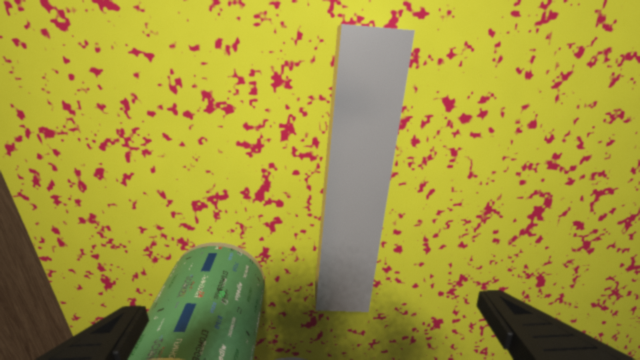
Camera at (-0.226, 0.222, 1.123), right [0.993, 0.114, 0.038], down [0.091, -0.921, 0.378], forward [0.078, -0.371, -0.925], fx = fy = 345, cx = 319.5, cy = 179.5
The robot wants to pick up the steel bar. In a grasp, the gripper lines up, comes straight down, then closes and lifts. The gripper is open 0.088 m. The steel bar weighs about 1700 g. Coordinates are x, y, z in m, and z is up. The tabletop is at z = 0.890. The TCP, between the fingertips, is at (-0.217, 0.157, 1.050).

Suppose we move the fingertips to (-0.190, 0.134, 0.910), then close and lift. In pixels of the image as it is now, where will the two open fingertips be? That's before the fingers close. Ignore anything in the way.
(280, 188) and (410, 183)

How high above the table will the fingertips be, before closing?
0.020 m

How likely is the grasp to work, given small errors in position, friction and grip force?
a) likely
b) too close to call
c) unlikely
b

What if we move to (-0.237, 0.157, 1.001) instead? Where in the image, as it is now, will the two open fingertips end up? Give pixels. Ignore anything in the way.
(148, 216) and (371, 208)

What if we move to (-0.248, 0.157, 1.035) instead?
(63, 268) and (357, 256)

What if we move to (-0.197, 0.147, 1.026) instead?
(239, 288) and (491, 278)

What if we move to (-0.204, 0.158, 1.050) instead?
(199, 311) and (525, 297)

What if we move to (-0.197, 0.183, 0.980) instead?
(260, 147) and (464, 141)

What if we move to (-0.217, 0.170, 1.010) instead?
(192, 203) and (436, 194)
